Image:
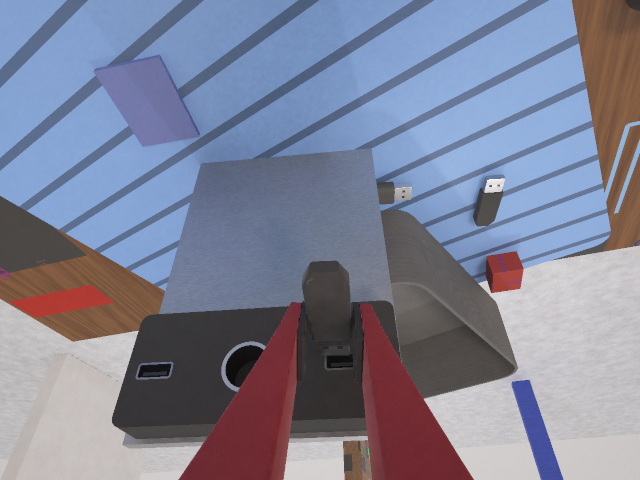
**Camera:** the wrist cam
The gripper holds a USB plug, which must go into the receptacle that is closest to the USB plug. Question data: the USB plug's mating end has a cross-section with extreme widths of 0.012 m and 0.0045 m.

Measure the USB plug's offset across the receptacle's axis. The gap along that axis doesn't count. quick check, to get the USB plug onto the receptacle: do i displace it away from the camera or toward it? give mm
toward the camera, 4 mm
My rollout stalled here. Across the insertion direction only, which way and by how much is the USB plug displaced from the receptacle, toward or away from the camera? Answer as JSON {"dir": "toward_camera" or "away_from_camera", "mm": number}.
{"dir": "away_from_camera", "mm": 4}
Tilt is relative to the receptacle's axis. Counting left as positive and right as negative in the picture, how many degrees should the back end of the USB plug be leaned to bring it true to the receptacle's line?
2°
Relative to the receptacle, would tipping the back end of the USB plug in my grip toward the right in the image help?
No
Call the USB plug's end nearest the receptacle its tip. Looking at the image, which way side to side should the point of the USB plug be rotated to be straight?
Right
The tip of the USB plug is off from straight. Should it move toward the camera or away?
away
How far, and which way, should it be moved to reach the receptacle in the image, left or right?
3 mm right
